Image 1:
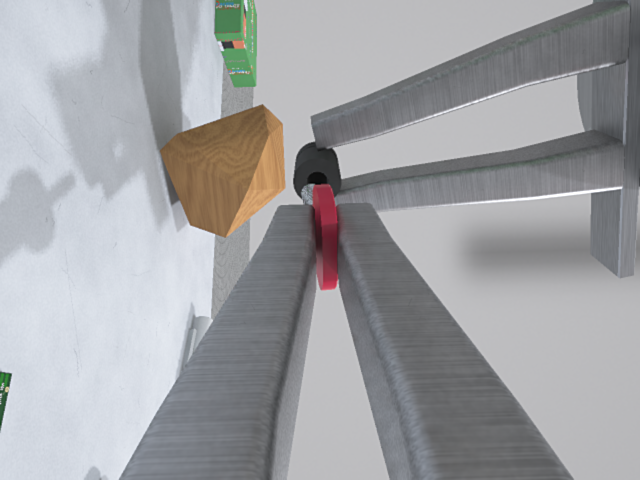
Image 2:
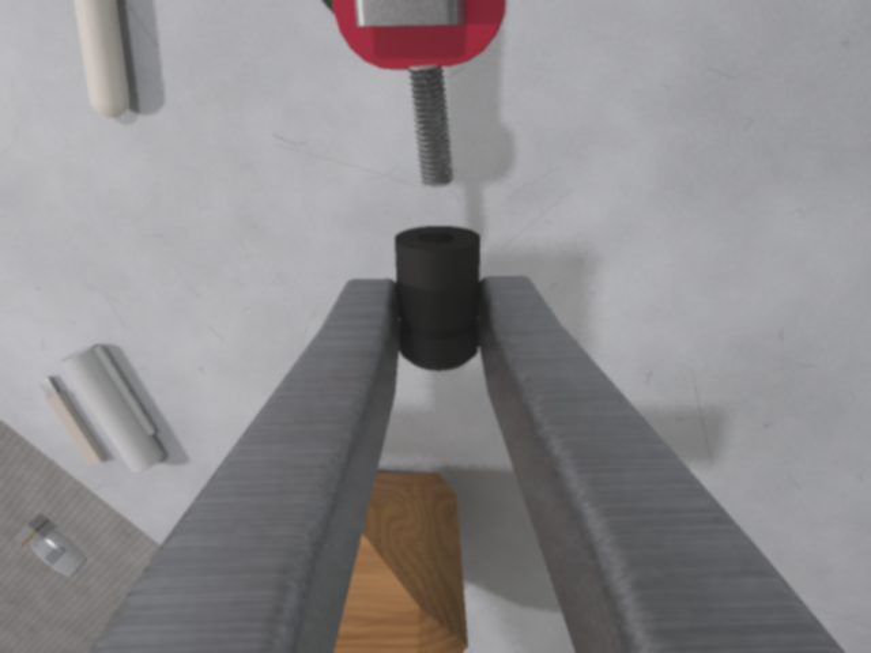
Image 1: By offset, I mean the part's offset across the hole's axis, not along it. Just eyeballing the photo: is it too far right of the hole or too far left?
It's too far left.
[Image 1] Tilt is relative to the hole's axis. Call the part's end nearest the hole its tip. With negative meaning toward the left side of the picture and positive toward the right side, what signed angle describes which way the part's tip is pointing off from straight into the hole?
-7°
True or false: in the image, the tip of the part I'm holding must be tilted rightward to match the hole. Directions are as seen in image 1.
True
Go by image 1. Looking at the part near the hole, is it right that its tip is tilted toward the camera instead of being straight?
Yes
